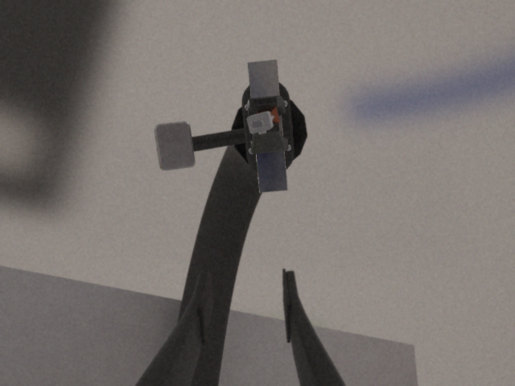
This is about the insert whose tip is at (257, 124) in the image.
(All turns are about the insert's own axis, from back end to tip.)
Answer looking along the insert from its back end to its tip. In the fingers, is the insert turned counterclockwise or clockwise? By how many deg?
clockwise, 8°

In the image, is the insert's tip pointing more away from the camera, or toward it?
toward
